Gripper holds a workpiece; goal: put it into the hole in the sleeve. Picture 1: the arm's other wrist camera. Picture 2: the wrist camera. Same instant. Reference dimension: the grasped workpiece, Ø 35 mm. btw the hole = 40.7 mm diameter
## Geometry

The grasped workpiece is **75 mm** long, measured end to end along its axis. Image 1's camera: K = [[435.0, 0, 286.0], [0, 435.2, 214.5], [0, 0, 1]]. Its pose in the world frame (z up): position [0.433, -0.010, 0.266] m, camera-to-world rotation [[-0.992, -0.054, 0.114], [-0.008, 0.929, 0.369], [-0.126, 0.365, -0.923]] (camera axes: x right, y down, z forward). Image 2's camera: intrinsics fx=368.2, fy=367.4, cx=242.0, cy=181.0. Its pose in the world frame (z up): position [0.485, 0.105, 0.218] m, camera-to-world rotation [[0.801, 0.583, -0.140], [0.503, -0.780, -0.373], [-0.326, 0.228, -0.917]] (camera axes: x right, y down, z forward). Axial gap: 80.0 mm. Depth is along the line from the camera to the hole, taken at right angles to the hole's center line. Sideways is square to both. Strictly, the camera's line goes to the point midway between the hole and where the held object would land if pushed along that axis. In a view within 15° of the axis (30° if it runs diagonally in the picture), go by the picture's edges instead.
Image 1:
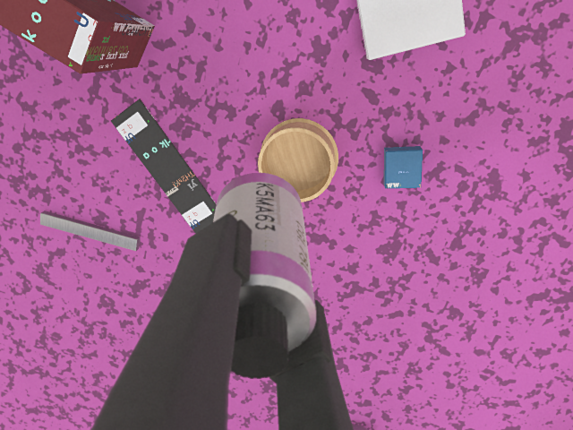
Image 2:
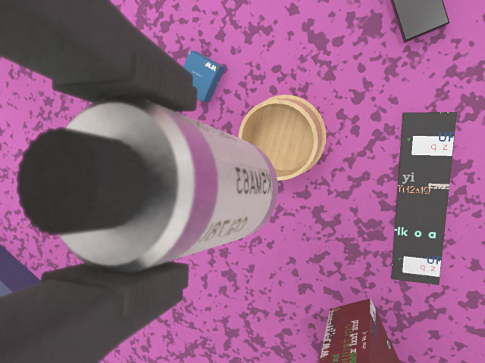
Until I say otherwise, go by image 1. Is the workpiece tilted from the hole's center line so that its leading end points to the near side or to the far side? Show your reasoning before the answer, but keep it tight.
Leading end at [259, 207]
50 mm back along its center line: [257, 292]
If it were straight, that would be at [229, 265]
The difference has a component of 16.6 px to the far side
At about 2.75 px/mm, that's 16.6 / 2.75 = 6.0 mm
Its rear end leans asin(6.0 / 50) = 7° that way, so its leading end points to the near side
Answer: Near side

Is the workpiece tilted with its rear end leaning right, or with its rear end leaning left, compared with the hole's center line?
Right

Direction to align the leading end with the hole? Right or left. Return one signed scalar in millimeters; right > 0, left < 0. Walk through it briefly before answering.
Leading end at [259, 207], hole at [295, 166]
Gap along the axis ≈ 80.0 mm
Pushed straight in, it lands at [284, 159]
Its miss has a component of 12.9 px left
Scale that way ≈ 1.72 px/mm
Offset = 12.9 / 1.72 = 7.5 mm
Answer: 7.5

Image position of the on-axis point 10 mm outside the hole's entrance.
[293, 171]

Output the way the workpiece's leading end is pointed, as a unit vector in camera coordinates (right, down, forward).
[-0.04, -0.55, 0.83]

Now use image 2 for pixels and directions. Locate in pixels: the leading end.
[231, 188]

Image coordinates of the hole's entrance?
[276, 140]

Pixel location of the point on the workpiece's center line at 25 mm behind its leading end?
[199, 187]

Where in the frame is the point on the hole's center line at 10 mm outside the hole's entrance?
[271, 143]

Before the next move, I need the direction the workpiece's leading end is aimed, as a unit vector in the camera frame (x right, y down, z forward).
[0.35, 0.04, 0.94]

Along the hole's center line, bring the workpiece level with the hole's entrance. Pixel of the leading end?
[282, 153]
